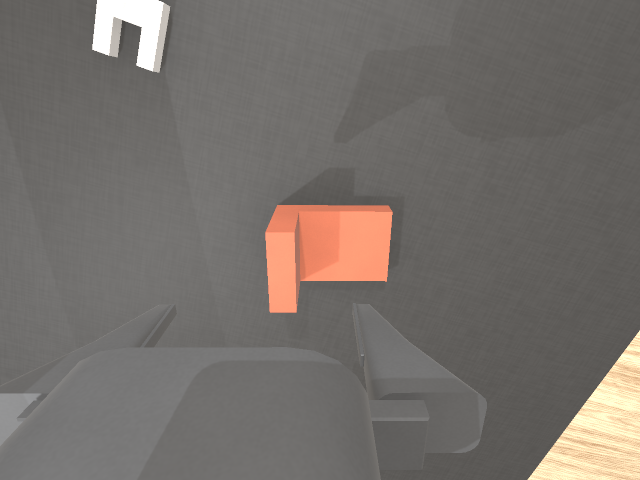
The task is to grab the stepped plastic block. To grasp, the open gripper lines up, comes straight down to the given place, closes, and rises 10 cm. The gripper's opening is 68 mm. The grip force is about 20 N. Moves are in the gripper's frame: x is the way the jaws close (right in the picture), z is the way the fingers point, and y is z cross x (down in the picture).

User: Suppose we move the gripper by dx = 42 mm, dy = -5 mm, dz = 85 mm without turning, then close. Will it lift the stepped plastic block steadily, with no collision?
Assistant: No

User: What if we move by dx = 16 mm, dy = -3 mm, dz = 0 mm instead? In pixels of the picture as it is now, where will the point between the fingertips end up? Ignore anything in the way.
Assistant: (306, 301)

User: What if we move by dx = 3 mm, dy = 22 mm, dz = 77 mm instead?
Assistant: (291, 270)

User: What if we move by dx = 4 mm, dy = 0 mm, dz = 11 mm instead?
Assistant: (278, 293)
